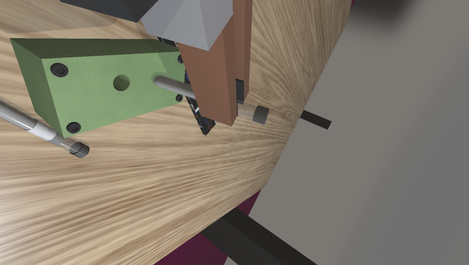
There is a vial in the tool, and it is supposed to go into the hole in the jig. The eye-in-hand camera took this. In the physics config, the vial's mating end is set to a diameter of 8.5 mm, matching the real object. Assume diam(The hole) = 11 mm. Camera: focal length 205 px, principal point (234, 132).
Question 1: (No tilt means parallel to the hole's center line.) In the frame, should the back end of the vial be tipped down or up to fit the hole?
down
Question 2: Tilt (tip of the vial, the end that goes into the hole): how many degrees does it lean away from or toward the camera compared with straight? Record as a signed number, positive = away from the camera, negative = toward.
-11°
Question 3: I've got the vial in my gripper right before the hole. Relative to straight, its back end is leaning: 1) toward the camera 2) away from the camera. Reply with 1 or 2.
2
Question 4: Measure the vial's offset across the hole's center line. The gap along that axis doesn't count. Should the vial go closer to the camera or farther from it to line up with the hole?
Closer
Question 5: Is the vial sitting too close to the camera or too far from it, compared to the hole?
Too far
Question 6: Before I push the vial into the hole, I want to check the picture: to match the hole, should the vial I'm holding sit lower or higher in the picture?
lower
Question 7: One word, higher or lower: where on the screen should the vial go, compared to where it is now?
lower
